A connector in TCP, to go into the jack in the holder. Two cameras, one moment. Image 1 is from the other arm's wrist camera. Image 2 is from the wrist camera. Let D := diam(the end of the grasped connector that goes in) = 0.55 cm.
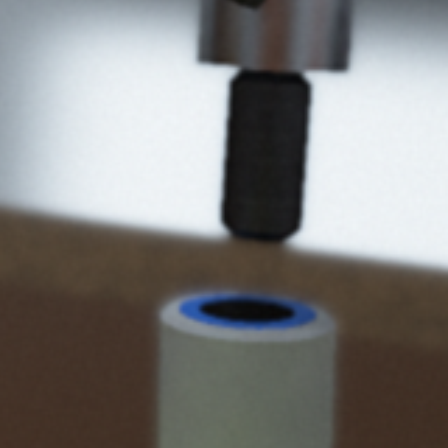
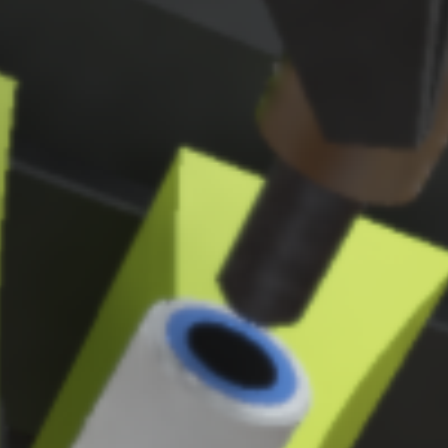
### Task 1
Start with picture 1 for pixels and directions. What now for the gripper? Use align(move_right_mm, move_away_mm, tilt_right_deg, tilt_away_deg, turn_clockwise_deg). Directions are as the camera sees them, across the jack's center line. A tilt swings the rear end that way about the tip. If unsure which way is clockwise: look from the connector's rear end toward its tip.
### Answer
align(-0.7, -1.6, -3, -1, 0)
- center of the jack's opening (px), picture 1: (246, 311)
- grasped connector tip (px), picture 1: (259, 238)
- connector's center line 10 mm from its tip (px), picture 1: (270, 84)
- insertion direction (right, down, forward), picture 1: [-0.01, 1.00, 0.09]
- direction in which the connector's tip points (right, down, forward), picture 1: [-0.05, 1.00, 0.08]
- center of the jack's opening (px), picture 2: (232, 356)
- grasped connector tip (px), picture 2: (254, 306)
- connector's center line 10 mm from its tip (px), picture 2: (330, 162)
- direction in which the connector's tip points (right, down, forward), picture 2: [-0.40, 0.68, 0.62]
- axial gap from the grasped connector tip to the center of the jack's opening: 4.5 mm
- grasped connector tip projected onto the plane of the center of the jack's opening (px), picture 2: (219, 365)
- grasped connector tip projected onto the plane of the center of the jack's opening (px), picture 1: (257, 305)
